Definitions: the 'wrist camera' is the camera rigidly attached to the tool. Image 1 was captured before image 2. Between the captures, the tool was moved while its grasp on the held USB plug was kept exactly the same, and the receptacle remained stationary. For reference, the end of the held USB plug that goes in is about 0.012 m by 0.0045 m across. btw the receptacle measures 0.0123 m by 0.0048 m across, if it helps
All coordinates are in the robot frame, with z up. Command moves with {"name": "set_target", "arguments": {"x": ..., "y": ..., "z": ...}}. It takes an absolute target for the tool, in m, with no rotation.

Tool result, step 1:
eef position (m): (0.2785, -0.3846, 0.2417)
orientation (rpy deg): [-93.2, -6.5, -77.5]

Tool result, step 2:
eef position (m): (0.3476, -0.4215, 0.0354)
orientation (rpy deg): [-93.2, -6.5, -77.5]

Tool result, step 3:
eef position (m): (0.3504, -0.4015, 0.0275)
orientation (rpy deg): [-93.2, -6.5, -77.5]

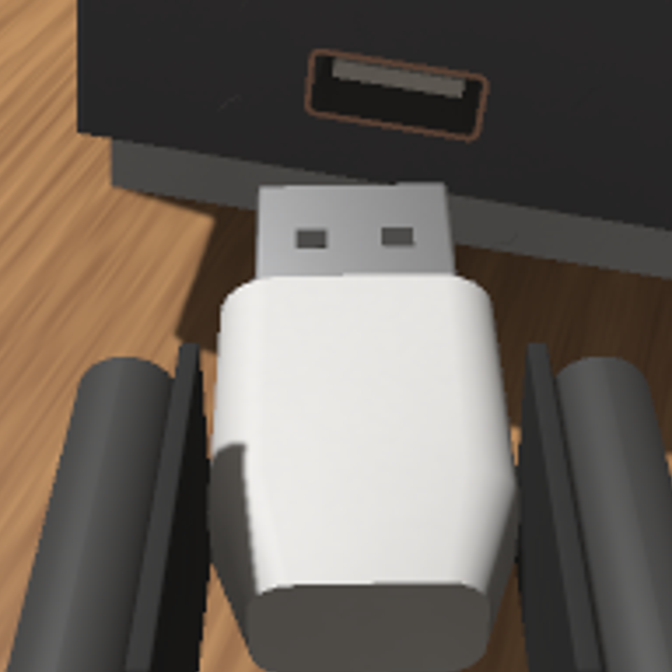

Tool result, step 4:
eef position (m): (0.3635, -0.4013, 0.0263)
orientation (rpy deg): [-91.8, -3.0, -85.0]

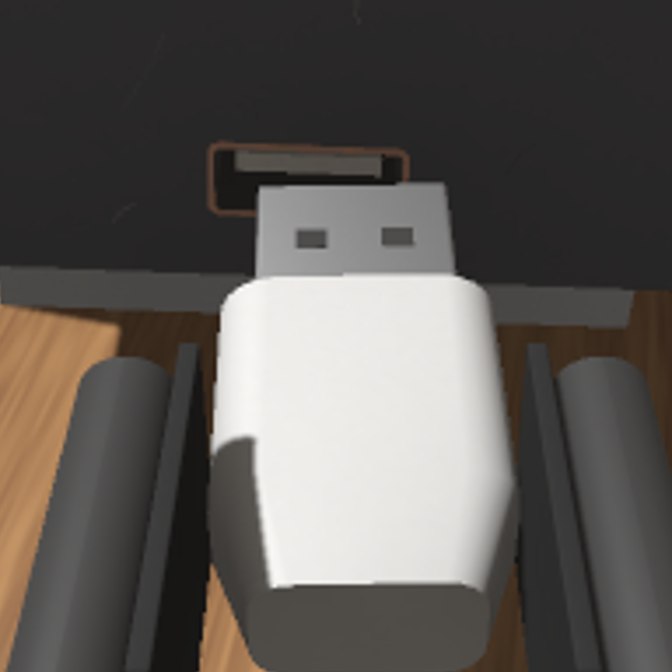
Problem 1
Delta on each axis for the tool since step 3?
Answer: (0.0131, 0.0002, -0.0012)
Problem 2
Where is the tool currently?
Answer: (0.3635, -0.4013, 0.0263)
